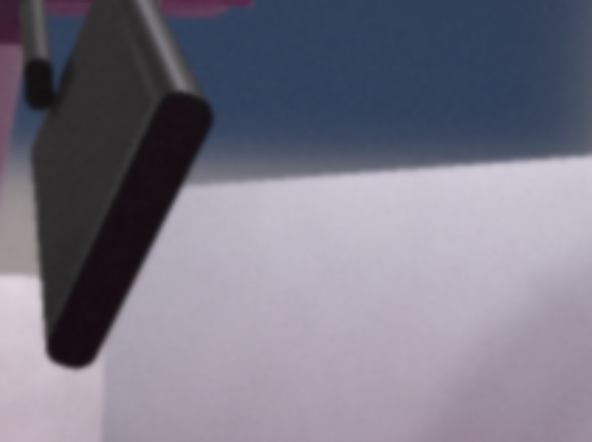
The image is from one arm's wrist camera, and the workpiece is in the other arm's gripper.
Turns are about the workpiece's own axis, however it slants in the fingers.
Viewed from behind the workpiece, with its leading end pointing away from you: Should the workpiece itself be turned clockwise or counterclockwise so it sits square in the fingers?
clockwise
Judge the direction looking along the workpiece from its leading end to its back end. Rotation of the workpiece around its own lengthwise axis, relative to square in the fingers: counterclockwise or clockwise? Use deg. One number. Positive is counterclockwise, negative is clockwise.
-24
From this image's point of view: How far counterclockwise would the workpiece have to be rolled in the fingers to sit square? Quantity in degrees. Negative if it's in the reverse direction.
+24
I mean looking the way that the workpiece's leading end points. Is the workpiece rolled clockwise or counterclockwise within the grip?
counterclockwise
